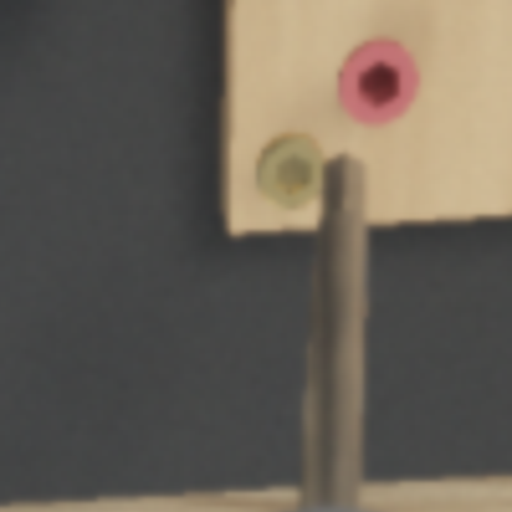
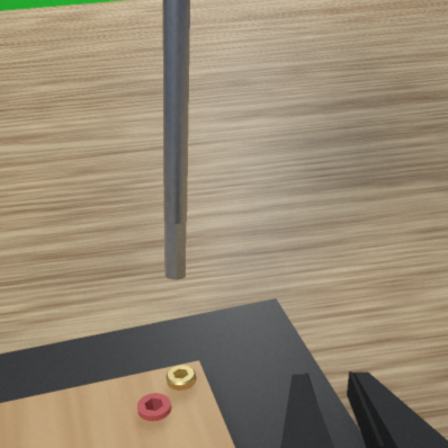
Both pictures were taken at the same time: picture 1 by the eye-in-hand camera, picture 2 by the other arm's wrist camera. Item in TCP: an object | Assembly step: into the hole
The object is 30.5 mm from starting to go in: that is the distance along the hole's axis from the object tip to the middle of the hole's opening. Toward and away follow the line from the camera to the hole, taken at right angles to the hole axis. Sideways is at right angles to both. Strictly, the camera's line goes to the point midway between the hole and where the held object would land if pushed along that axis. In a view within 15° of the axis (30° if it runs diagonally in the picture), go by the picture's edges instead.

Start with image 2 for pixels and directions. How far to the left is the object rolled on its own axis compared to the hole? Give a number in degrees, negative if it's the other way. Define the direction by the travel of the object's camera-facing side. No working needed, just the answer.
3
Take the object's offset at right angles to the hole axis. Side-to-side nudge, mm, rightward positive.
-7 mm
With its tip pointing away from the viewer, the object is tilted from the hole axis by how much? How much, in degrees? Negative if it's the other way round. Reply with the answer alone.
-11
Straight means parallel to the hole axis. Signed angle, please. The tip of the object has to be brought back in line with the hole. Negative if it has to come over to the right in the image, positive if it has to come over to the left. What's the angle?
-7°
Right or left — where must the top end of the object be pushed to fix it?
It must be pushed to the left.
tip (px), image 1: [343, 174]
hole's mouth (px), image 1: [379, 84]
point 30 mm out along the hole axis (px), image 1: [433, 181]
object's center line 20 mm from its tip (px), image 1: [338, 300]
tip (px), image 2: [175, 276]
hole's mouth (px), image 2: [153, 404]
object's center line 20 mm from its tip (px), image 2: [175, 158]
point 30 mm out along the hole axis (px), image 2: [134, 282]
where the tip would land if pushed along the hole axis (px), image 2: [188, 400]
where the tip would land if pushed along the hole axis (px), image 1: [298, 76]
